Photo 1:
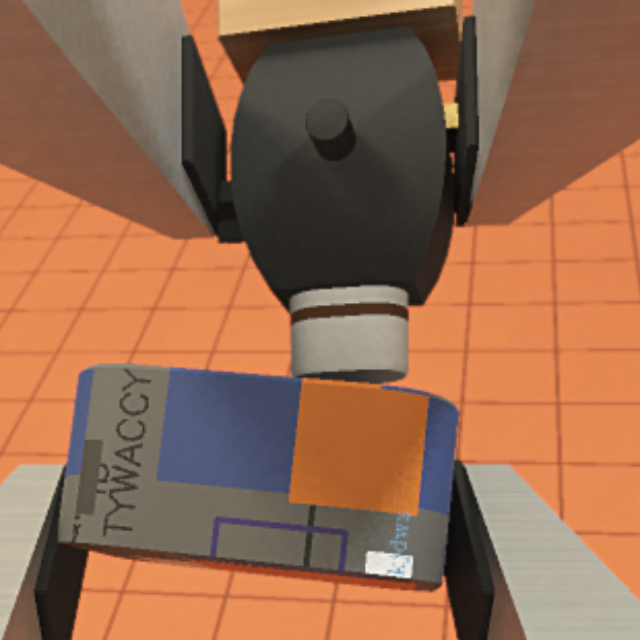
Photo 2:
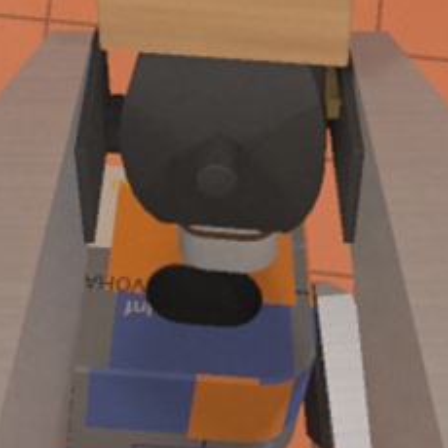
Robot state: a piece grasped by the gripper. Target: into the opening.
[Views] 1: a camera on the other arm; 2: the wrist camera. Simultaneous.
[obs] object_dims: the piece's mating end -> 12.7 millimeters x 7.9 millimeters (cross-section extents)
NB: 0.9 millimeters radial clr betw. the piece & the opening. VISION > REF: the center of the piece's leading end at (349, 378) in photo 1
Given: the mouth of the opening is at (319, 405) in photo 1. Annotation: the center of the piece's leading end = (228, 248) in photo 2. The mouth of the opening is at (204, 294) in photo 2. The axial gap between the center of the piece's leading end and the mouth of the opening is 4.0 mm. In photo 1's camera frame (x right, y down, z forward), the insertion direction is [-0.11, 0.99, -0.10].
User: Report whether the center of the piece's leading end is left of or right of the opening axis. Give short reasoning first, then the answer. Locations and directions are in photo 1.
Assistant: Leading end at (349, 378), opening at (319, 405)
Gap along the axis ≈ 4.0 mm
Pushed straight in, it lands at (345, 415)
Its miss has a component of 27.1 px right
Scale that way ≈ 9.56 px/mm
Offset = 27.1 / 9.56 = 2.8 mm
Answer: right
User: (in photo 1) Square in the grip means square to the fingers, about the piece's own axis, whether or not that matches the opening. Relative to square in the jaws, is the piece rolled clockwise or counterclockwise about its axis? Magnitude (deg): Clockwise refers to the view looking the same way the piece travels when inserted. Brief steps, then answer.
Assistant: Across its leading end, its midline runs from (295, 381) to (405, 375)
Square in the fingers, that would run from (294, 379) to (405, 376)
So it's rolled about 6° clockwise
Answer: 6 degrees clockwise
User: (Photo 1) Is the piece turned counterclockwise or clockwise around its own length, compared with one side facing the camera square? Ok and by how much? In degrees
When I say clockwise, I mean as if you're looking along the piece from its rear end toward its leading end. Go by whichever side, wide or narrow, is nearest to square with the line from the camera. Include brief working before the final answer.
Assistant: Across its leading end, its midline runs from (295, 381) to (405, 375)
Square to the camera, that would run from (294, 379) to (405, 376)
So it's rolled about 9° clockwise
Answer: 9 degrees clockwise
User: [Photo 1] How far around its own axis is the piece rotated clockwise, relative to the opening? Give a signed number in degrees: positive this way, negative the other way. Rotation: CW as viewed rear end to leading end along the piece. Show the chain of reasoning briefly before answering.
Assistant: Across its leading end, its midline runs from (295, 381) to (405, 375)
Matched to the opening, that would run from (294, 379) to (405, 376)
So it's rolled about 6° clockwise
Answer: 6
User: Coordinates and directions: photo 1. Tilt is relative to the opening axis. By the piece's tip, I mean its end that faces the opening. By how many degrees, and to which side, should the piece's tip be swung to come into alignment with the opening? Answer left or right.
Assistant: 7 degrees, left
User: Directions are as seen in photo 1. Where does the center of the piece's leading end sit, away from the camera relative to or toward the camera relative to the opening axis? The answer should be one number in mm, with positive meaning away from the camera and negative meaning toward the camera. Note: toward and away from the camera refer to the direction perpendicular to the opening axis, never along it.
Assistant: 4.0
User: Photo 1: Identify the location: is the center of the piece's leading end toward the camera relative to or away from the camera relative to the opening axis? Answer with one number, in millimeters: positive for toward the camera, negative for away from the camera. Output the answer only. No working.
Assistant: -4.0
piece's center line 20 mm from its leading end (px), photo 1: (347, 197)
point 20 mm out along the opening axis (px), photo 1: (340, 218)
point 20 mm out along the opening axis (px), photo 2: (223, 175)
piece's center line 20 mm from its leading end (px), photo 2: (229, 128)
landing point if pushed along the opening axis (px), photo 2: (224, 270)
